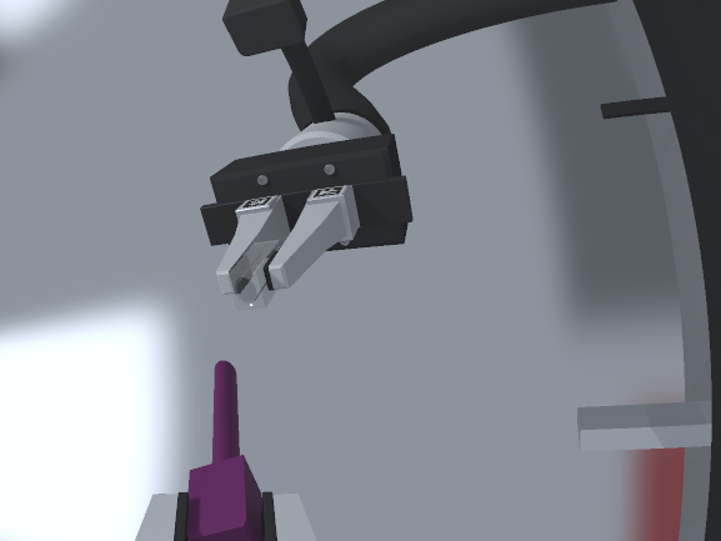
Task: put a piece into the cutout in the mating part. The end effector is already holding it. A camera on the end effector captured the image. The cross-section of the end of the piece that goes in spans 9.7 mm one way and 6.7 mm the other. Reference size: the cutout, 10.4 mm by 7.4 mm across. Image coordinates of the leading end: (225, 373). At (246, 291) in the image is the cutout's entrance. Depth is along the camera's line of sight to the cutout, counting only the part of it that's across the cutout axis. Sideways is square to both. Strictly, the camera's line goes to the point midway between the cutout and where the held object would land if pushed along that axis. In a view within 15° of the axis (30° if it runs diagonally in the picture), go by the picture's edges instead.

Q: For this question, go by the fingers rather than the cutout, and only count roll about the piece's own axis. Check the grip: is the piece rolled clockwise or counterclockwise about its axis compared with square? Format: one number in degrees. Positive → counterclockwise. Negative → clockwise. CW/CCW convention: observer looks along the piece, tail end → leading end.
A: +20
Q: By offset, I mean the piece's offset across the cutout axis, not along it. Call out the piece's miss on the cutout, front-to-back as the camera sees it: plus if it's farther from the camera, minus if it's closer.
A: +9.8 mm
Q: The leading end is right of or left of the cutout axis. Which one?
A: right
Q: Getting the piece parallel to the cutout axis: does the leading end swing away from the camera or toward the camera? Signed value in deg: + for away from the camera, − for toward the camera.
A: -15
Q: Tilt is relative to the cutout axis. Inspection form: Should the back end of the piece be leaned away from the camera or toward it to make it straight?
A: The back end should be leaned 15° away from the camera.
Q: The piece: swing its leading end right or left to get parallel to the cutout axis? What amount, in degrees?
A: 15 deg right
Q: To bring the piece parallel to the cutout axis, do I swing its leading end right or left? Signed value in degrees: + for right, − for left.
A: +15
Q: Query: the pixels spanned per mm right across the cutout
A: 2.8
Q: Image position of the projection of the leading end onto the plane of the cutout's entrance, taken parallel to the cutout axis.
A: (255, 325)
